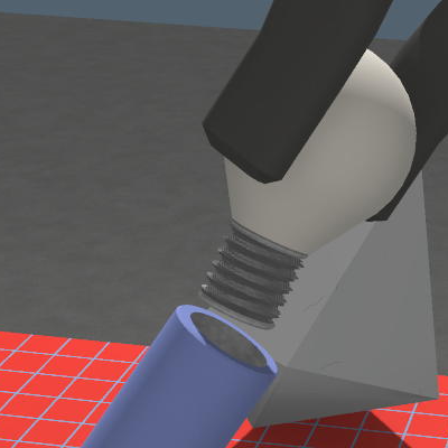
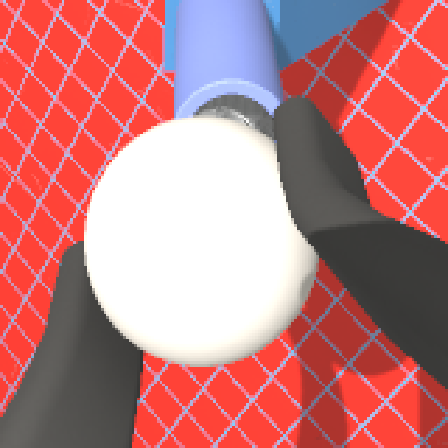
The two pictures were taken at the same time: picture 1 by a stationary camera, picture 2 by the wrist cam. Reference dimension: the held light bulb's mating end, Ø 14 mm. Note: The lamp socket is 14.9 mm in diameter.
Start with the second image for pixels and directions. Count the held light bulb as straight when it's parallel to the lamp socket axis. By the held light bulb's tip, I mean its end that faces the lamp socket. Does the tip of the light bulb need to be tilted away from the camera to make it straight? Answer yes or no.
no
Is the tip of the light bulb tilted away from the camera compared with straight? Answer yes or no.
yes
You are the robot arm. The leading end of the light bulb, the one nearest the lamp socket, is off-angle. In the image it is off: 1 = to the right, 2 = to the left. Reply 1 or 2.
1
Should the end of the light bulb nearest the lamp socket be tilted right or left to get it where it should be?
left
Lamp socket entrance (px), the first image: (229,339)
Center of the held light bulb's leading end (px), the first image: (235,312)
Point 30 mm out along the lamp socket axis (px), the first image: (332,191)
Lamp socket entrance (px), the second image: (231,134)
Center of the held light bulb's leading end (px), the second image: (222,146)
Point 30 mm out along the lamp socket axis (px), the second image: (240,241)
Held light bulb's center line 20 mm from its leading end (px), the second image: (210,197)
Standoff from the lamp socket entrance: 4 mm
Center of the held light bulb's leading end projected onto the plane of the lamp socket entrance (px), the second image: (221,132)
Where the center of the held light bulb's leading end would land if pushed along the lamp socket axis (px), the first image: (220,334)
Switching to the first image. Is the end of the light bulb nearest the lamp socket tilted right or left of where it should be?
right
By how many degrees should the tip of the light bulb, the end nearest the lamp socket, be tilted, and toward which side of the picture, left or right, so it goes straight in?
9° to the left
